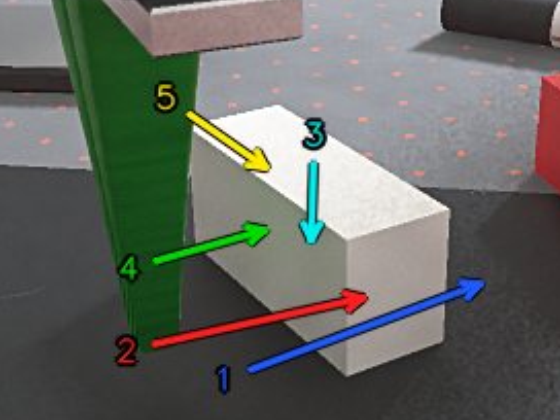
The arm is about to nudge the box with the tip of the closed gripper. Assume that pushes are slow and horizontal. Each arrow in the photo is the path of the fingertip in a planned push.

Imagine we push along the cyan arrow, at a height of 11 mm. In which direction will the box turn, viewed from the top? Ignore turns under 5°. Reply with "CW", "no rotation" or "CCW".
CCW
